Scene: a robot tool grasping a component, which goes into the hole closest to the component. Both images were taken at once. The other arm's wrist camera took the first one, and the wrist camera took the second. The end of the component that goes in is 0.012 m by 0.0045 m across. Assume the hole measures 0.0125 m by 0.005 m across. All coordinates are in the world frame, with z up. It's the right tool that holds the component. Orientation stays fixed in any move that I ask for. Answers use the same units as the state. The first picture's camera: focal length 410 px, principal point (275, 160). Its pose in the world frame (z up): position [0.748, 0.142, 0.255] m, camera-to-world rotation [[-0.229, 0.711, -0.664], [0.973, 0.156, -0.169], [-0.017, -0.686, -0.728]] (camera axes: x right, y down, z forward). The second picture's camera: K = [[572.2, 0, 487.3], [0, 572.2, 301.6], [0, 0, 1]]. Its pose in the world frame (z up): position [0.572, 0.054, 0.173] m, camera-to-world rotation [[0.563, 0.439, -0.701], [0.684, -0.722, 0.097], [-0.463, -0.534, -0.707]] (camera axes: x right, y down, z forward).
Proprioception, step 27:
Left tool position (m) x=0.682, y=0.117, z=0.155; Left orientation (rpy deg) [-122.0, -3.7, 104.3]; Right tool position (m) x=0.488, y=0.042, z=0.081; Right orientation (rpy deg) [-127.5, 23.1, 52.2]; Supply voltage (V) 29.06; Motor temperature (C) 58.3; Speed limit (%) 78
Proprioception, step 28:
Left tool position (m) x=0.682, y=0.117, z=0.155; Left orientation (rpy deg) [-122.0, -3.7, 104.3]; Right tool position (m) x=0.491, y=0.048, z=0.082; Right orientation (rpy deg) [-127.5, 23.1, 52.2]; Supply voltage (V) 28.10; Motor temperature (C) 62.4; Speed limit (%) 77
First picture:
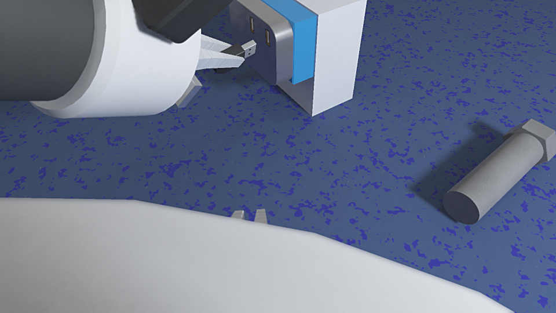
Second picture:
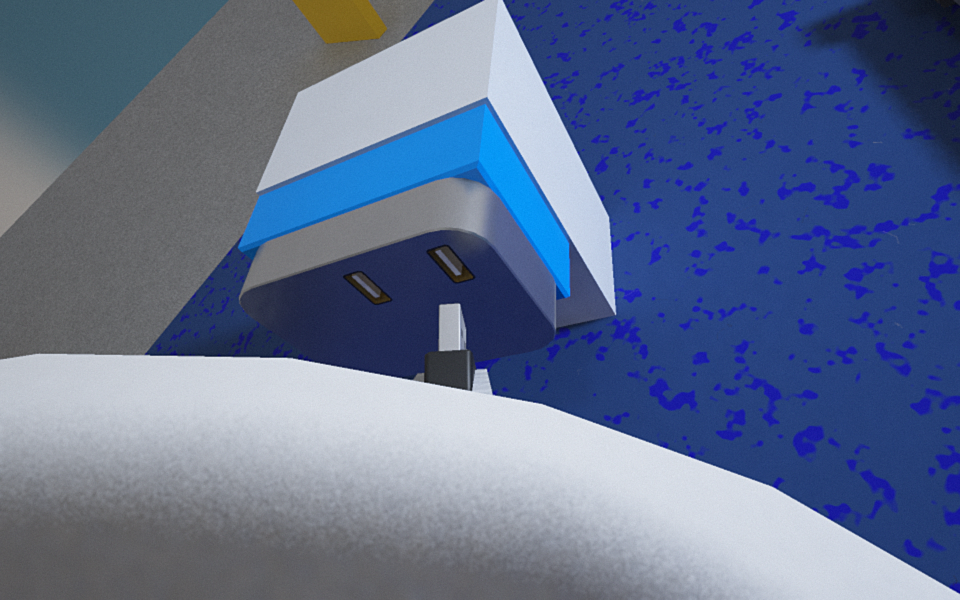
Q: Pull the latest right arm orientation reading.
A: [-127.5, 23.1, 52.2]
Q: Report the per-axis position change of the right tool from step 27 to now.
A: x=0.003, y=0.006, z=0.001
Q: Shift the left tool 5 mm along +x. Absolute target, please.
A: x=0.687, y=0.117, z=0.155
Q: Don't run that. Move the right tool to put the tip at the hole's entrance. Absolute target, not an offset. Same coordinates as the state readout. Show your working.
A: Now at x=0.491, y=0.048, z=0.082
Move by x=-0.009, y=0.009, z=0.003
x: 0.491 - 0.009 = 0.482
y: 0.048 + 0.009 = 0.057
z: 0.082 + 0.003 = 0.085
Final answer: x=0.482, y=0.057, z=0.085
